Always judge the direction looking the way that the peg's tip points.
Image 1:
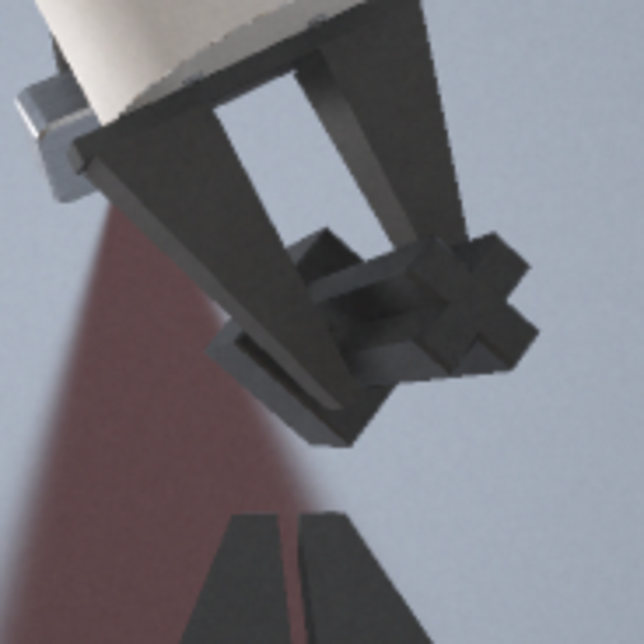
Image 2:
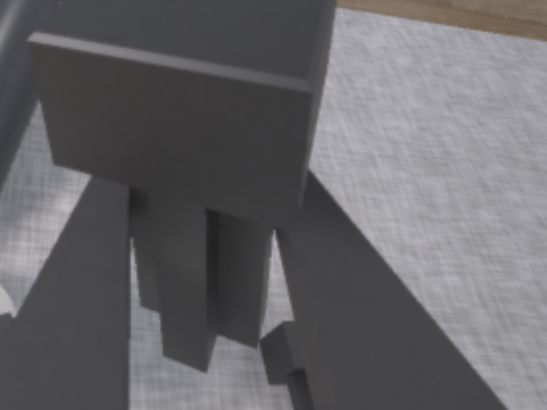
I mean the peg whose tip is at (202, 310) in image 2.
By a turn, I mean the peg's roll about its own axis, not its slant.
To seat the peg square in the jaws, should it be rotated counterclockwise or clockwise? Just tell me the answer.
Counterclockwise

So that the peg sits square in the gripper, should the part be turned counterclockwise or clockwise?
Counterclockwise
